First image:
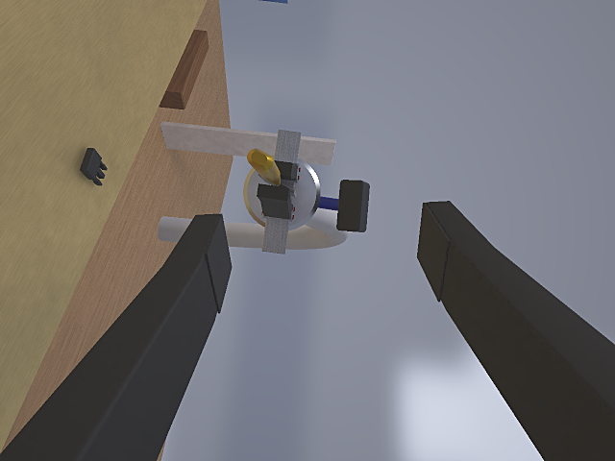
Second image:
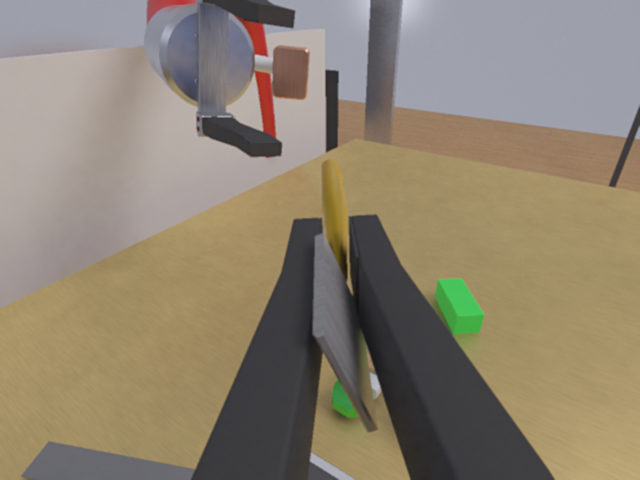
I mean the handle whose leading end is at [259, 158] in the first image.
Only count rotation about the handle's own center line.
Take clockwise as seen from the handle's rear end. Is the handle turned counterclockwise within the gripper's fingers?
Yes

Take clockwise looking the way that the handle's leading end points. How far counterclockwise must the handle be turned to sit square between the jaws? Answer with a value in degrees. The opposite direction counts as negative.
-20

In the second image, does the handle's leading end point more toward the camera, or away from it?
Away

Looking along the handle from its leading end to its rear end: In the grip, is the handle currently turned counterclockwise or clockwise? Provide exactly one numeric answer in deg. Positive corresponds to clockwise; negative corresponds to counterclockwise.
+20
